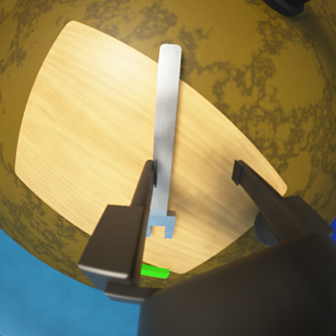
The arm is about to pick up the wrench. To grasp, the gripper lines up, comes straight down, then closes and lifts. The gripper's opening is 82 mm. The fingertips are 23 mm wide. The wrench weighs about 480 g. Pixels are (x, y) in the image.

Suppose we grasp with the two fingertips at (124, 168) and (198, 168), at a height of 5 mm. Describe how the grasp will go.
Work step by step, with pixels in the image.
Way in: clear.
The fingers overlap it by 6 mm from their tips.
Width at the pads: 20 mm
Once gripped, the pads press on it head-on.
Weight: about 480 g
Center of mass: (161, 169), 1 mm horizontally from the middle of where it's gripped
The pads can hold that.
Answer: It's held firmly, and lifts cleanly.
